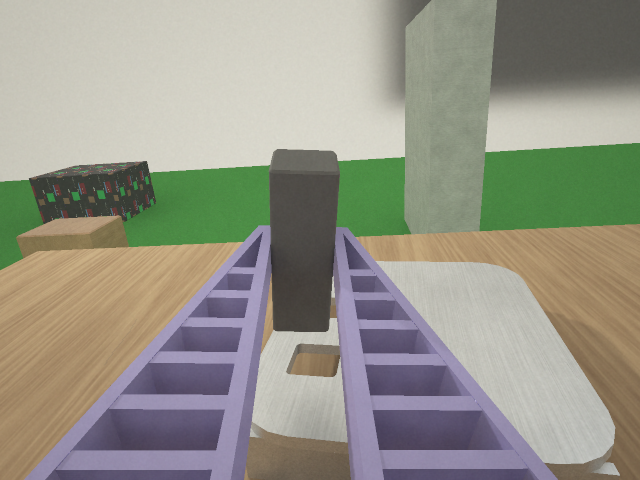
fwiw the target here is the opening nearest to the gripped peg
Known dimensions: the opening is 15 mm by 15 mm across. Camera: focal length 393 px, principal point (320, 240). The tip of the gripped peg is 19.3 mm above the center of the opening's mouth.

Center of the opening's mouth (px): (315, 359)
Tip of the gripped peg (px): (301, 314)
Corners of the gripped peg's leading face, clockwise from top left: (278, 298), (325, 298), (327, 332), (274, 331)
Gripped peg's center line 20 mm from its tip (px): (302, 252)
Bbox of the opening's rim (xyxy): [284, 343, 342, 377]
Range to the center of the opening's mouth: 12.5 cm
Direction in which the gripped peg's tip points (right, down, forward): [-0.04, 0.86, 0.51]
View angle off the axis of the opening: 53°
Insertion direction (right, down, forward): [0.07, 0.93, 0.35]
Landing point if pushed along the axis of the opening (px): (307, 371)

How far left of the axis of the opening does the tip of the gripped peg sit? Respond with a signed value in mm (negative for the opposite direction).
3

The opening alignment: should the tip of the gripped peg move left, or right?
Right

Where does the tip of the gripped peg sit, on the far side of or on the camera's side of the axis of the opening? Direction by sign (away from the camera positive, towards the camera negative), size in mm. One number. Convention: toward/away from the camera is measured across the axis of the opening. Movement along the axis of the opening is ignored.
-5

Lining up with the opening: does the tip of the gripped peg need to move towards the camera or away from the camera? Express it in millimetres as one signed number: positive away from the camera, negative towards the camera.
5

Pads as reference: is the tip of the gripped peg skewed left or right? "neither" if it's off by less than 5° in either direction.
neither

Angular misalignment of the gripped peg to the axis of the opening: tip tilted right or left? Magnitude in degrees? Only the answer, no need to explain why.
5° left

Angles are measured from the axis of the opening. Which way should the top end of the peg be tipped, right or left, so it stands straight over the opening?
It should be tipped left.

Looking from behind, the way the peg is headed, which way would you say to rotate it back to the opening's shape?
Clockwise.

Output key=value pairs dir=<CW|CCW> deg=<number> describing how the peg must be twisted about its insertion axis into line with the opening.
dir=CW deg=12

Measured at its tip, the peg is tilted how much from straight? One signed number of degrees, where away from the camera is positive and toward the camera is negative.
+11°
